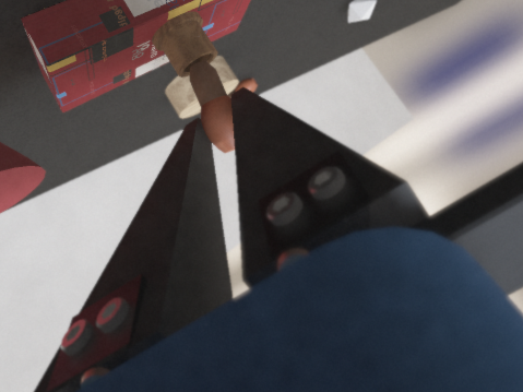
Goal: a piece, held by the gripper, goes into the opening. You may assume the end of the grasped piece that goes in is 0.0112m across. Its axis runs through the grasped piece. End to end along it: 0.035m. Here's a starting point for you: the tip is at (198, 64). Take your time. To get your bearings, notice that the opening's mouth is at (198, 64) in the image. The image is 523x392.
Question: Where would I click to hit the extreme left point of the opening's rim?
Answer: (184, 72)

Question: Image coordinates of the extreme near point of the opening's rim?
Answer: (195, 60)

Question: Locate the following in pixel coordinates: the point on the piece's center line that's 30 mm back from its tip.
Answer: (228, 135)

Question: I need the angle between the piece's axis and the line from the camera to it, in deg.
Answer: 75 degrees

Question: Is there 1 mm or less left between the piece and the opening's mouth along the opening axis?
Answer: Yes

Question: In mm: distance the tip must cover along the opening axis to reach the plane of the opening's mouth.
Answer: 0.7 mm

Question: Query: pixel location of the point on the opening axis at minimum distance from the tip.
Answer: (199, 65)

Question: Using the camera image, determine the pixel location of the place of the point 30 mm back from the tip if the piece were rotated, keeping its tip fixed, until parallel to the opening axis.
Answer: (239, 129)

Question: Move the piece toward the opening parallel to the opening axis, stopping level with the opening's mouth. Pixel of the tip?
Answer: (197, 63)

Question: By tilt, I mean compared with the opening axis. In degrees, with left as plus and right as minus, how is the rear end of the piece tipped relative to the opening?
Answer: +9°

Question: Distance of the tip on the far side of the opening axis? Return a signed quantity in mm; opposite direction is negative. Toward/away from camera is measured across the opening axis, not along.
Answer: -1.5
